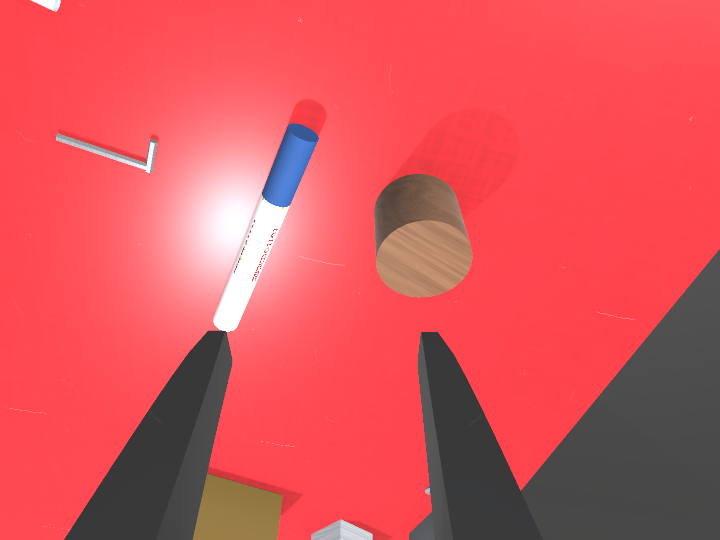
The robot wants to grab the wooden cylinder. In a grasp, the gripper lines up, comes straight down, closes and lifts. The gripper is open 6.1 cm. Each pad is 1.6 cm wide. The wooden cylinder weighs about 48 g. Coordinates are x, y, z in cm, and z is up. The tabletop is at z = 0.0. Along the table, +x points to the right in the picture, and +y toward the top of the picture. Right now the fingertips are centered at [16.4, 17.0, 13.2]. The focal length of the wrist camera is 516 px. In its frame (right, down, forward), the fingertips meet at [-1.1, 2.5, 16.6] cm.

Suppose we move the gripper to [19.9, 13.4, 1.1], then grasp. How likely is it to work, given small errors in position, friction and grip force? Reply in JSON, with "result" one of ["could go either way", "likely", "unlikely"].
{"result": "could go either way"}

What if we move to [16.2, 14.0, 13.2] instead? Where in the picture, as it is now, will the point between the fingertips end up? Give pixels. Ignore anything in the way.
[322, 405]

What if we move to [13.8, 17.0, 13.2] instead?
[241, 346]
